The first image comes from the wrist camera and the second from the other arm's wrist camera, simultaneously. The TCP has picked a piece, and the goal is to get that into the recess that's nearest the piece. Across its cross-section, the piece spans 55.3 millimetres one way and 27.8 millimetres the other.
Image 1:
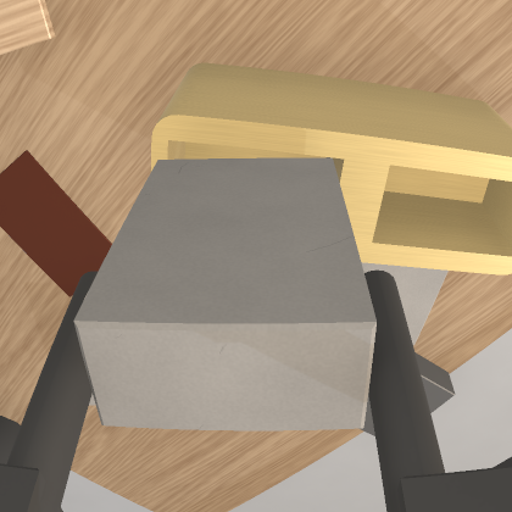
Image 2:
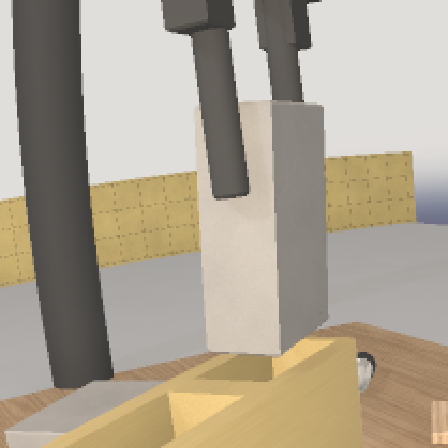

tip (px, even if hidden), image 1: (245, 197)
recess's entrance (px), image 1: (251, 190)
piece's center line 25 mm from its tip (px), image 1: (241, 233)
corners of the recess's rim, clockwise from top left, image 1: (168, 140), (344, 159), (329, 238), (165, 221)
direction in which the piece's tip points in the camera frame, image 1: [-0.02, -0.44, 0.90]
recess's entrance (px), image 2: (268, 358)
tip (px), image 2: (272, 336)
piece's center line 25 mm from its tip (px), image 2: (269, 271)
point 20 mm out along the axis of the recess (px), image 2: (263, 307)
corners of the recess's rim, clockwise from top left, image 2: (192, 378), (269, 338), (336, 340), (267, 382)
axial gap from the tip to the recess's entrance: 8.4 mm
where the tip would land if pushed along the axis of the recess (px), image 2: (274, 357)
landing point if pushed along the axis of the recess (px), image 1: (247, 186)
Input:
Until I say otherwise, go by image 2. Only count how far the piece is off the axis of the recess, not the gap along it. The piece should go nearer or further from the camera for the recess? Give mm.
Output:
Nearer, 0.7 mm.
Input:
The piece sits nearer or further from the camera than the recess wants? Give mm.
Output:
Further, 0.7 mm.
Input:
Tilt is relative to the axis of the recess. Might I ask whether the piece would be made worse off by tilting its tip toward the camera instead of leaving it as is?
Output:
No
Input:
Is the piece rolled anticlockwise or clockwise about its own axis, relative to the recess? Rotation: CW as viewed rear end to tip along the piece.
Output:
anticlockwise
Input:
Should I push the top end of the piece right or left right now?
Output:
Left
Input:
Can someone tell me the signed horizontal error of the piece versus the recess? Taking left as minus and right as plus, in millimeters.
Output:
+2.2 mm
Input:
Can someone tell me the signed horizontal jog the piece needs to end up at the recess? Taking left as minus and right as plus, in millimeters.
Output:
-2.2 mm
